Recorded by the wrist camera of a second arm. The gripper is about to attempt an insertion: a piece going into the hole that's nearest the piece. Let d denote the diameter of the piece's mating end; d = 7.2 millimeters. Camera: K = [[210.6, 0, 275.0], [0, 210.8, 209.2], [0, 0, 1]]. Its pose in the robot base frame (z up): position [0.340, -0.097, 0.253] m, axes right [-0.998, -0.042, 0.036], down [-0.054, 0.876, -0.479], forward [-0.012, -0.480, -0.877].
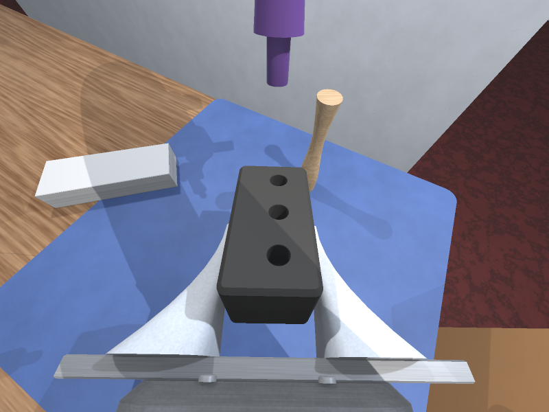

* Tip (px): (277, 83)
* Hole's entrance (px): (278, 180)
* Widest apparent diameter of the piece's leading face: 21 px
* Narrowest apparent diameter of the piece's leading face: 7 px
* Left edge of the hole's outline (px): (270, 179)
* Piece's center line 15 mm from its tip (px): (279, 24)
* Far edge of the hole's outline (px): (278, 174)
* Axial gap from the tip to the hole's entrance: 37.3 mm
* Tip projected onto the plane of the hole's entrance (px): (274, 172)
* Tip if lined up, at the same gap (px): (283, 89)
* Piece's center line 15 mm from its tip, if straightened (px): (279, 24)

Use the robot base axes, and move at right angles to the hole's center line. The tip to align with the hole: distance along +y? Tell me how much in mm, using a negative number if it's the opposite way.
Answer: 5.4

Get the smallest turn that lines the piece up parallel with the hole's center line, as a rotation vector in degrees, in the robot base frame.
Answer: [0, 0, 0]

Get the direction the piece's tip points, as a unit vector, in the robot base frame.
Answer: [-0.01, 0.23, -0.97]

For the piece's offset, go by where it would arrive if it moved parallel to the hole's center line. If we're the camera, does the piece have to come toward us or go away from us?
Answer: toward us

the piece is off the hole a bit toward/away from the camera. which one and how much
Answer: away, 5.6 mm

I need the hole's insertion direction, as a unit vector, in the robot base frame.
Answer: [-0.02, 0.23, -0.97]
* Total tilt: 0.1°
